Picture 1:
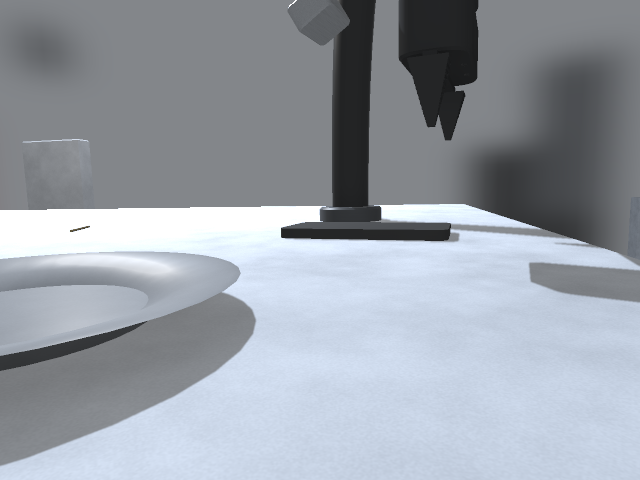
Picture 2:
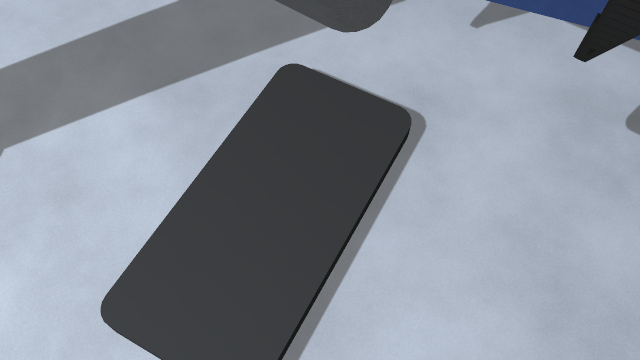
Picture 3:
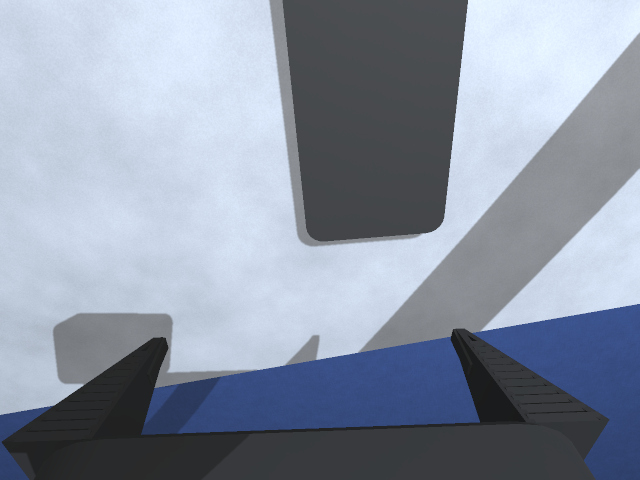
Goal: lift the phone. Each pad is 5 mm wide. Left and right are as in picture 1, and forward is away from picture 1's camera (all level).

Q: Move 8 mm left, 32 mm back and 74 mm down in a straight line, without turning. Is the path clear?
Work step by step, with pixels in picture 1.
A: Path of the gripper's tip: (440, 134) to (440, 225)
Height above the table: 91 mm to 17 mm
Nothing is in the way.
Answer: Yes.
